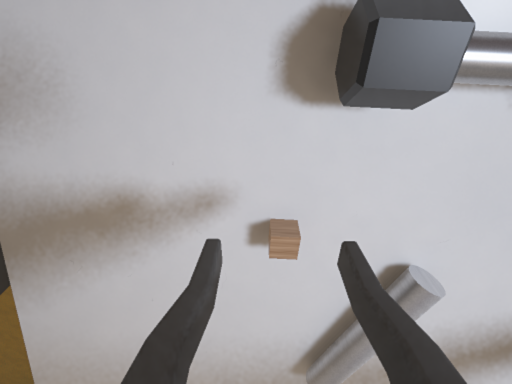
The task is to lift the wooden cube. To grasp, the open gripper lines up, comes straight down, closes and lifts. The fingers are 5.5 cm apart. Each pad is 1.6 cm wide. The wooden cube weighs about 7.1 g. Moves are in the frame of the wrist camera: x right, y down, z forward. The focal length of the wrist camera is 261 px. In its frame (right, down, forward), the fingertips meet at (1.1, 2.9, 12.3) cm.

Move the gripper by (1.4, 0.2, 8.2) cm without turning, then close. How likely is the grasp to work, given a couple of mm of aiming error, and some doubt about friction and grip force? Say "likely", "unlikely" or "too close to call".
likely

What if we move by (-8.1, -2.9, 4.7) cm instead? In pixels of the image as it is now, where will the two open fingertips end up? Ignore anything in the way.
(106, 191) and (191, 192)

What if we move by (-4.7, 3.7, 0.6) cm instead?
(127, 324) and (239, 327)

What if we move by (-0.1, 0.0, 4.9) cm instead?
(229, 234) and (313, 236)

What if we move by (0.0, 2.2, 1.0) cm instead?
(224, 289) and (333, 292)

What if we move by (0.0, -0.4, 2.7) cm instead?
(228, 234) and (324, 236)

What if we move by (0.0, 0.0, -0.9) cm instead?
(219, 256) and (346, 259)

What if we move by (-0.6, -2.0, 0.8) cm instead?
(211, 208) and (322, 210)

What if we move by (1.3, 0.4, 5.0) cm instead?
(251, 239) and (334, 241)
